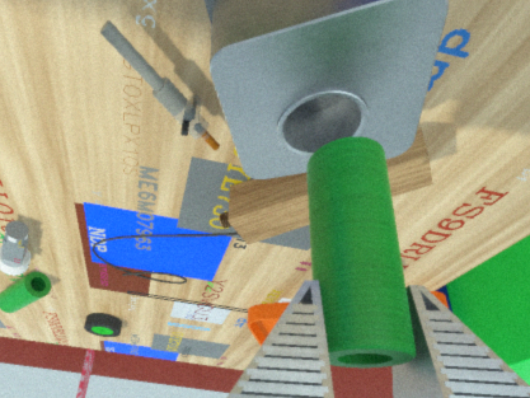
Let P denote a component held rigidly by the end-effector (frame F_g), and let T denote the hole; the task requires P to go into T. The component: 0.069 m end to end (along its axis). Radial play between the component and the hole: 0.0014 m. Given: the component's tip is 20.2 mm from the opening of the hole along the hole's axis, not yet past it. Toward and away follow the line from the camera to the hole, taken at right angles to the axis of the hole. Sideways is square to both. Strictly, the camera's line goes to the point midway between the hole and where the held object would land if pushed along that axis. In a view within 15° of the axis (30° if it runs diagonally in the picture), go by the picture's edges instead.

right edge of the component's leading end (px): (385, 156)
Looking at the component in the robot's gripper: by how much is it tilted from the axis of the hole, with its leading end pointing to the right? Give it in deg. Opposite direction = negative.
0
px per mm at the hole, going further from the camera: 1.9
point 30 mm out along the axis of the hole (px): (326, 194)
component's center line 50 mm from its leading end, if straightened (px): (359, 298)
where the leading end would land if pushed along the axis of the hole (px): (339, 119)
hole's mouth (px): (321, 128)
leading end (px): (344, 164)
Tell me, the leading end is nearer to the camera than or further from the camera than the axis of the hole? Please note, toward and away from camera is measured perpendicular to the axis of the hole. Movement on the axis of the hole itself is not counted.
nearer
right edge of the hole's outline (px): (361, 118)
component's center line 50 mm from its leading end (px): (357, 296)
